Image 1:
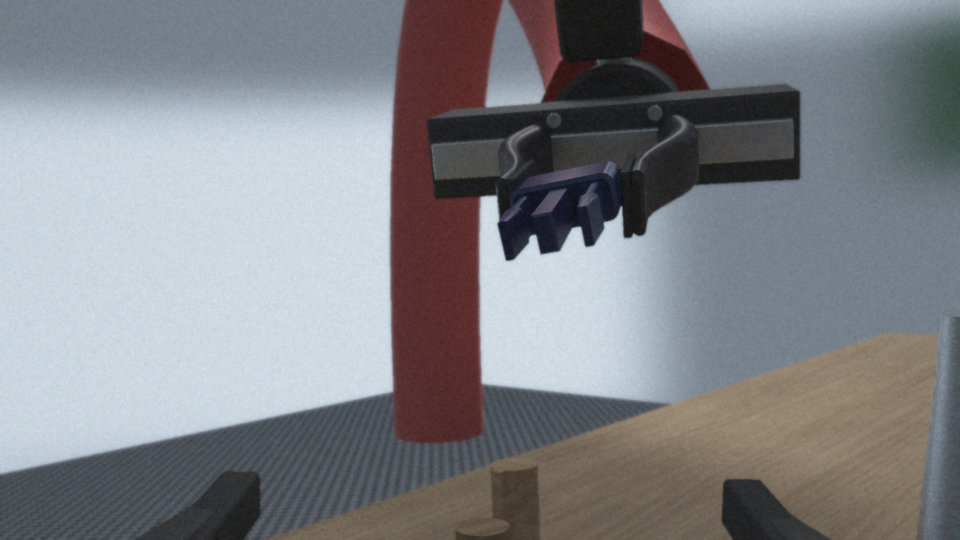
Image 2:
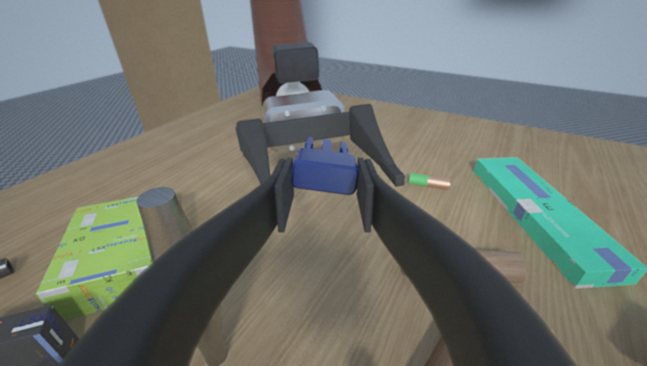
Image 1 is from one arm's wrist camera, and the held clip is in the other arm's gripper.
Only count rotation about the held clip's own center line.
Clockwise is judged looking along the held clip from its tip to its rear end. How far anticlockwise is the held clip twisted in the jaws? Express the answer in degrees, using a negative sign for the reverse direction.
8
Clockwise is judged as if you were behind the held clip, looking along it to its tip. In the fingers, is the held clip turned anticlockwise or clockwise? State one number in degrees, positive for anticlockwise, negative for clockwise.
-8
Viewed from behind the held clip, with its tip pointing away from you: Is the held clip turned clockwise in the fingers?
Yes
